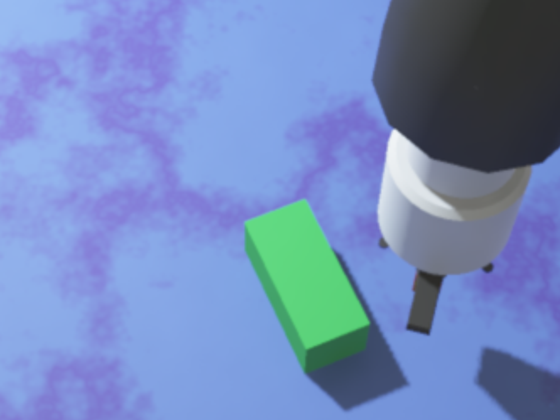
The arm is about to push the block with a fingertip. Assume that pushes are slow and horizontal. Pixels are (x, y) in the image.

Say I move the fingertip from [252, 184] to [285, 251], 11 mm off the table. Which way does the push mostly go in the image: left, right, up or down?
down

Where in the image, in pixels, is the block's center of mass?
[304, 285]

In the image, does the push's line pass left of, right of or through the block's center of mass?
Through it

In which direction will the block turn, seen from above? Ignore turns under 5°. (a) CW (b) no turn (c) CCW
b
